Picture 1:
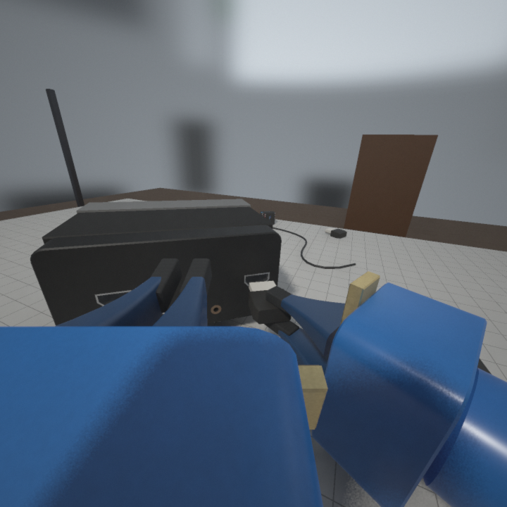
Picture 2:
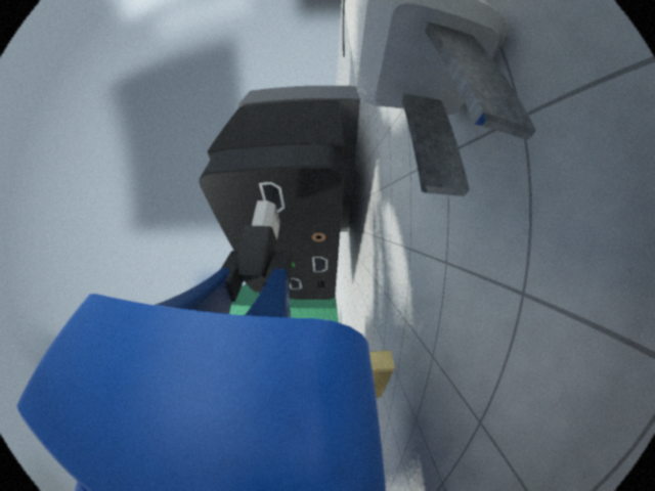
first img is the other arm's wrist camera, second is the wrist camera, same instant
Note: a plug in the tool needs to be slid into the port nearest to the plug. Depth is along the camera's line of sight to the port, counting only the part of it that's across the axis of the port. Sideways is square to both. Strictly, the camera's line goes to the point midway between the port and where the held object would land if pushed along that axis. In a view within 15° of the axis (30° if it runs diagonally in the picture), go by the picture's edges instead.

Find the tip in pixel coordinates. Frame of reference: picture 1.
[261, 286]
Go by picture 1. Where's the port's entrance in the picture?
[256, 279]
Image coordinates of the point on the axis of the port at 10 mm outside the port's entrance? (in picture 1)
[261, 285]
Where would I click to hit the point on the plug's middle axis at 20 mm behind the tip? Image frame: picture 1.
[267, 300]
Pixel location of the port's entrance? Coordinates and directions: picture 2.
[272, 198]
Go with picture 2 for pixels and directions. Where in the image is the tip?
[270, 212]
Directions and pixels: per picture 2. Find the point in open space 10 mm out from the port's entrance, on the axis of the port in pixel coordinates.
[269, 212]
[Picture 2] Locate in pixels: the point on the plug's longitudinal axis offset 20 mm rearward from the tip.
[263, 249]
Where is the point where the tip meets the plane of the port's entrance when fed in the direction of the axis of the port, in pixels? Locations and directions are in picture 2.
[273, 198]
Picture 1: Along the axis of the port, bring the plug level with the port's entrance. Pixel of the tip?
[256, 279]
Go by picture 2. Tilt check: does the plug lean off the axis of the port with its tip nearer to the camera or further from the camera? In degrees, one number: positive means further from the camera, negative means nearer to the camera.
-6
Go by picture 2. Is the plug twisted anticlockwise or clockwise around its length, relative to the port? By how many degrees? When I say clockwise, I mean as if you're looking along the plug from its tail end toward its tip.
0°
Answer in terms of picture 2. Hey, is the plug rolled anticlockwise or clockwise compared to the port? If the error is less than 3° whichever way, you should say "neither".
neither
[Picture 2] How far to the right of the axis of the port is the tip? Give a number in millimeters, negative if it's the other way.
+0.1
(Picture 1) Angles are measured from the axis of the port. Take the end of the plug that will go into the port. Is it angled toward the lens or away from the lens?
Away from the lens
